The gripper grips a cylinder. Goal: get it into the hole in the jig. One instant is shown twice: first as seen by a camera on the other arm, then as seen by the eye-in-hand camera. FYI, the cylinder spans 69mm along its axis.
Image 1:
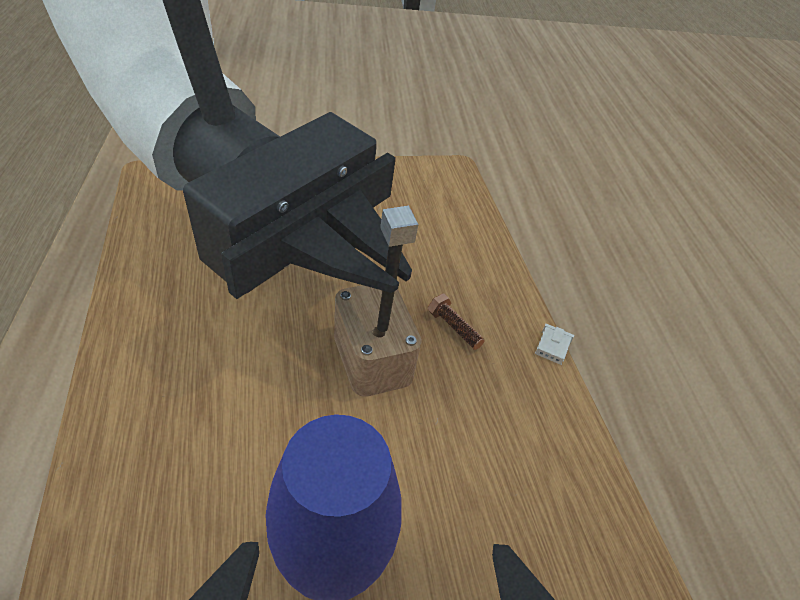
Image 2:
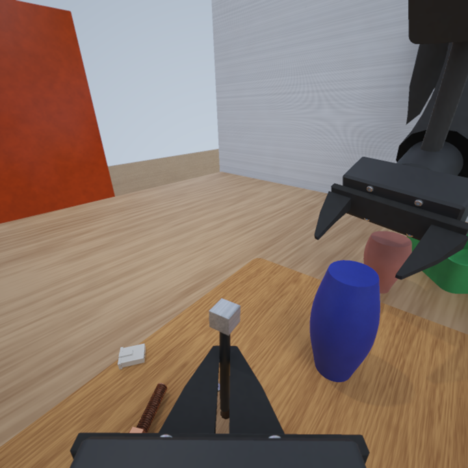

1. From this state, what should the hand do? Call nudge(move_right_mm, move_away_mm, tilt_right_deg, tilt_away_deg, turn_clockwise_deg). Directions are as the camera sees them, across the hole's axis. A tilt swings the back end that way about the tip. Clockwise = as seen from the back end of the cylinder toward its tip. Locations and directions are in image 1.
nudge(-1.3, 0.0, -1, 4, 0)
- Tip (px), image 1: [382, 327]
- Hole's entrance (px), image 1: [379, 331]
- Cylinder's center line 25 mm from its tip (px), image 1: [388, 293]
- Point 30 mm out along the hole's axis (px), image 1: [384, 287]
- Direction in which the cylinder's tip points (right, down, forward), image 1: [-0.11, 0.62, 0.78]
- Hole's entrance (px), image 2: [226, 412]
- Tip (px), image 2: [224, 407]
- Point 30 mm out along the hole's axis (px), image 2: [223, 378]
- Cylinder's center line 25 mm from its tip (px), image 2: [224, 376]
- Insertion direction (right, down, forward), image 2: [0.03, 0.90, 0.44]
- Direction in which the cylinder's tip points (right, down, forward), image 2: [-0.02, 0.92, 0.40]
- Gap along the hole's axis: 3.3 mm
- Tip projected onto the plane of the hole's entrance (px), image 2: [224, 410]
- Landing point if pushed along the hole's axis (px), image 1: [381, 332]
